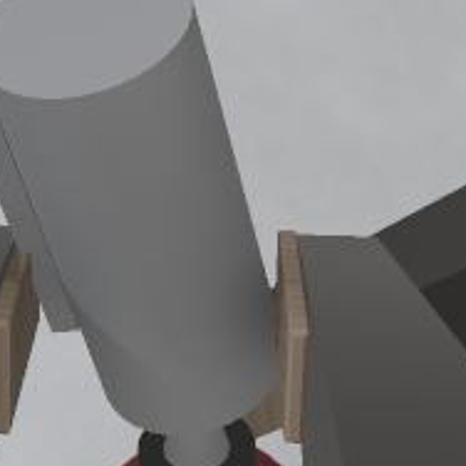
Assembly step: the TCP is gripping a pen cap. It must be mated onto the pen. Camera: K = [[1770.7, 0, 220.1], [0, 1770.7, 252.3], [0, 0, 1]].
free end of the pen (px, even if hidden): (194, 407)
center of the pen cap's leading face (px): (193, 363)
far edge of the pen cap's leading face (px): (189, 297)
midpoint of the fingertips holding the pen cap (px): (158, 274)
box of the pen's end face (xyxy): [174, 392, 214, 422]
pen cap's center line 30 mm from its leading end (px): (113, 117)
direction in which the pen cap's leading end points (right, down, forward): [0.20, 0.69, 0.69]
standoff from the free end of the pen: 0.0054 m
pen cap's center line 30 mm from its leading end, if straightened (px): (179, 101)
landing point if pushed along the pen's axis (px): (196, 404)
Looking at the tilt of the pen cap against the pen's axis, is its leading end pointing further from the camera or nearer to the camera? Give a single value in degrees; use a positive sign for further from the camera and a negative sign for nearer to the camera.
+2
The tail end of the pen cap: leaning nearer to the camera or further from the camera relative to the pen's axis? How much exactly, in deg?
nearer, 2°
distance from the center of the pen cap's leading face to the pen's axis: 0.0005 m
